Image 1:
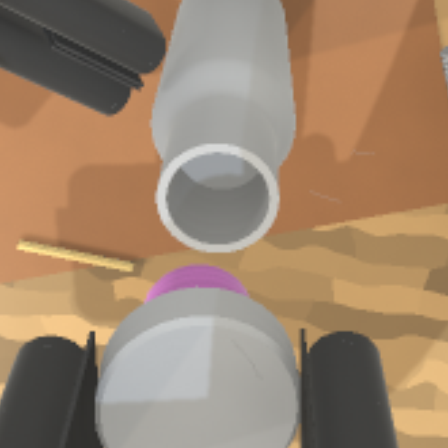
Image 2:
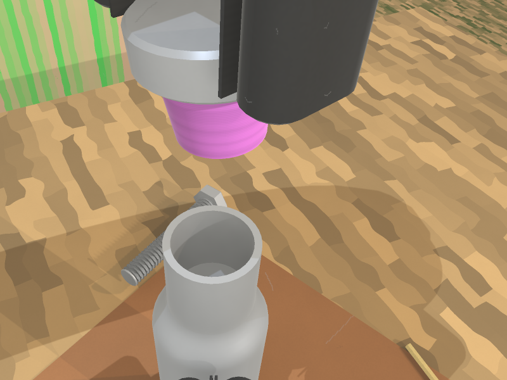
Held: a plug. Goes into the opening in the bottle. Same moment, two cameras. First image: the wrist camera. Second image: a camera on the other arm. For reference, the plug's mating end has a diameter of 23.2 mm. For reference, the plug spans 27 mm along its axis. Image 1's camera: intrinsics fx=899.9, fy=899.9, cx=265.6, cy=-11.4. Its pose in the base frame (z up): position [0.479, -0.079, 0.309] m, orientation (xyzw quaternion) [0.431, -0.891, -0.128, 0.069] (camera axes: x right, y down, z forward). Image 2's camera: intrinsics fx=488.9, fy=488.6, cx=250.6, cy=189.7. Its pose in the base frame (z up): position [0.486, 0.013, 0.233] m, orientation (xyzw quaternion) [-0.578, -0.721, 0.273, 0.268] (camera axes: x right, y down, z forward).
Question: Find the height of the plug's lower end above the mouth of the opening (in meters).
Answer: 0.0416

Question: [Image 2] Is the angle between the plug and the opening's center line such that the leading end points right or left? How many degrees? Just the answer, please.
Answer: 5.7° right

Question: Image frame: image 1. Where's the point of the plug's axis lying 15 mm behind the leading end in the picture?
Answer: (198, 364)

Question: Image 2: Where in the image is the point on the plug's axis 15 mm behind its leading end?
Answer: (215, 68)

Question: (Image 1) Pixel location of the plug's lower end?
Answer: (197, 313)

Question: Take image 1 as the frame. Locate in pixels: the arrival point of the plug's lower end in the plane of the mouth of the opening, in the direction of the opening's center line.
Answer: (208, 198)

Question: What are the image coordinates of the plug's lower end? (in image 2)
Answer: (221, 129)

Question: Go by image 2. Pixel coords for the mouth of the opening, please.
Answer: (212, 241)

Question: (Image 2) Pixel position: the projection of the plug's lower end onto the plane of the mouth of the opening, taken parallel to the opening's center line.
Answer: (217, 246)

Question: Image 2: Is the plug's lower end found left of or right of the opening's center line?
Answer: right

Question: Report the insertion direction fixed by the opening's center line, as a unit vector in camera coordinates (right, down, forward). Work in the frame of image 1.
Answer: [-0.01, -0.29, 0.96]

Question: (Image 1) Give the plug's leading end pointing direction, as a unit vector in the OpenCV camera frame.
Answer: [-0.09, -0.22, 0.97]

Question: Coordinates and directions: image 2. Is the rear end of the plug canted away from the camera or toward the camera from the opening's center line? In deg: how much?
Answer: 0.9° away

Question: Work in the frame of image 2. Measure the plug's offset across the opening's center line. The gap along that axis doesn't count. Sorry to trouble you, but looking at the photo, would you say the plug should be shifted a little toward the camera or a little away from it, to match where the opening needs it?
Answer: away

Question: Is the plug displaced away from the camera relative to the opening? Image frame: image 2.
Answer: No

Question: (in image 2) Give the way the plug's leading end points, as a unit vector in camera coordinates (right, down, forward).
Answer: [0.03, 0.71, 0.70]

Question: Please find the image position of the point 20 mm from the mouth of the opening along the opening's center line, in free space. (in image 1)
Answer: (214, 248)

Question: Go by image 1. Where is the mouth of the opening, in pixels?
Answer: (217, 199)

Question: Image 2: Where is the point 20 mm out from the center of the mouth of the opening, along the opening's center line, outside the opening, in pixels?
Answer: (213, 192)
